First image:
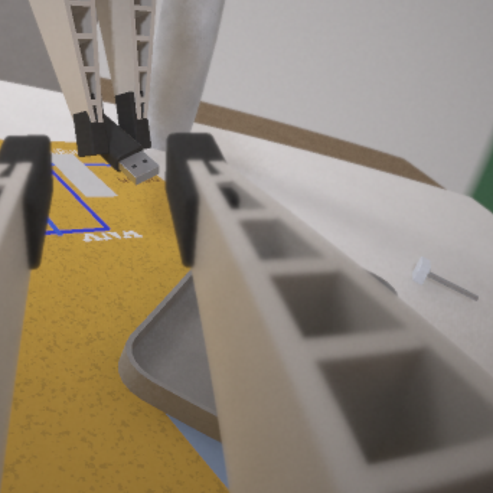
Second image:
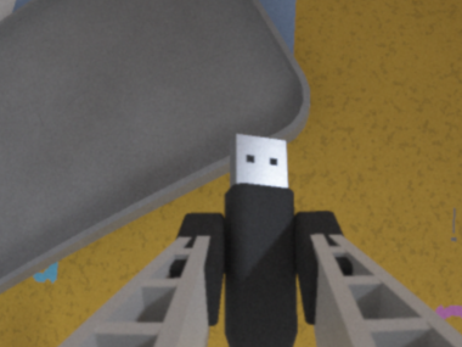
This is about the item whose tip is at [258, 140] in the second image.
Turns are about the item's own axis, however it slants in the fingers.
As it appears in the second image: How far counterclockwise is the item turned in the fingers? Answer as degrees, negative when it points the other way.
-20
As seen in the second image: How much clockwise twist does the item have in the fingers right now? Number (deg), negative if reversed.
20
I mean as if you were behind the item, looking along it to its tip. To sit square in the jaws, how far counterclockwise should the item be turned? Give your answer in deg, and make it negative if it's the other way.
20
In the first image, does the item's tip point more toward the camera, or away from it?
toward
